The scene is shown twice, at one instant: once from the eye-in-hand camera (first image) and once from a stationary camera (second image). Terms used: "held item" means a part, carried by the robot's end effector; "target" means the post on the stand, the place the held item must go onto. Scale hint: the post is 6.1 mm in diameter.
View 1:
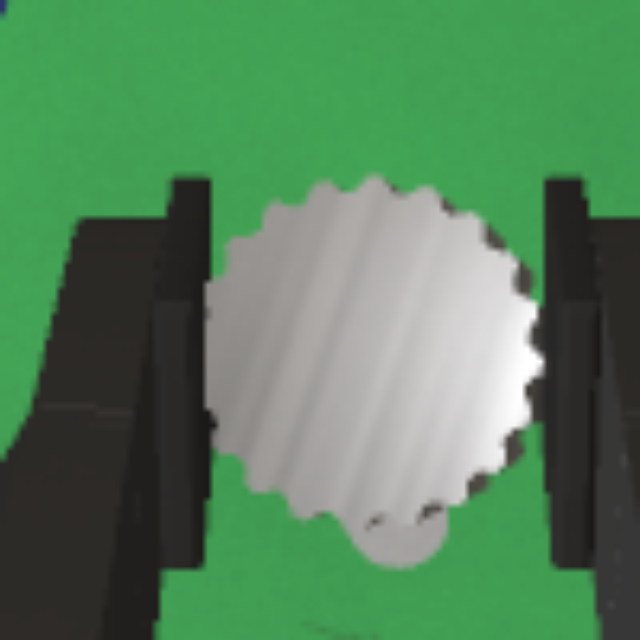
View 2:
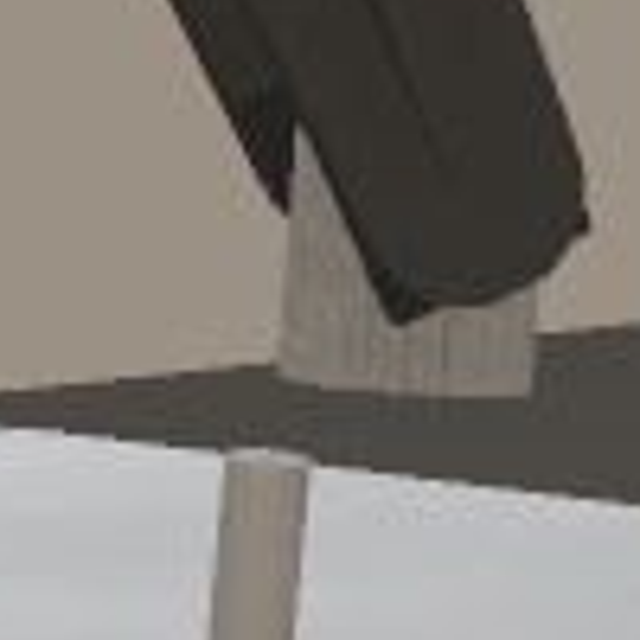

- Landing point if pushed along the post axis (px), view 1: (398, 357)
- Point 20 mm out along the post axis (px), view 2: (295, 179)
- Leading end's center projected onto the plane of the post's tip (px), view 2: (396, 461)
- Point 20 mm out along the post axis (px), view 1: (400, 534)
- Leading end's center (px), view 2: (404, 384)
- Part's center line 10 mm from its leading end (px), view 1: (382, 355)
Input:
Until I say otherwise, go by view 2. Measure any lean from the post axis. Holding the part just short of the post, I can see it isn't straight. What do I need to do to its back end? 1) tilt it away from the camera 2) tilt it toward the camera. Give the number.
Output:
2
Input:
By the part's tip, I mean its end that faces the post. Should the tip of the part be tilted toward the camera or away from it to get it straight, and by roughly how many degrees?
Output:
Away from the camera, 5°
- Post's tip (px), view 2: (268, 457)
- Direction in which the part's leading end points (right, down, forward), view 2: [-0.08, 1.00, -0.01]
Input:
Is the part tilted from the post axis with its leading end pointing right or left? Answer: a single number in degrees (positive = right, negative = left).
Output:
1
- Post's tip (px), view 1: (397, 516)
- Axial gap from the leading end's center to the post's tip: 5.6 mm
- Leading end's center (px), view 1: (398, 357)
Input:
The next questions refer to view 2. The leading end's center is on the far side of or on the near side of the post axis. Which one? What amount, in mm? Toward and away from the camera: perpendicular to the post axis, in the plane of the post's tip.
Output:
2.6 mm to the far side
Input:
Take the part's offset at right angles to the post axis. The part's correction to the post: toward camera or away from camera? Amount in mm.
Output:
Toward camera, 2.6 mm.
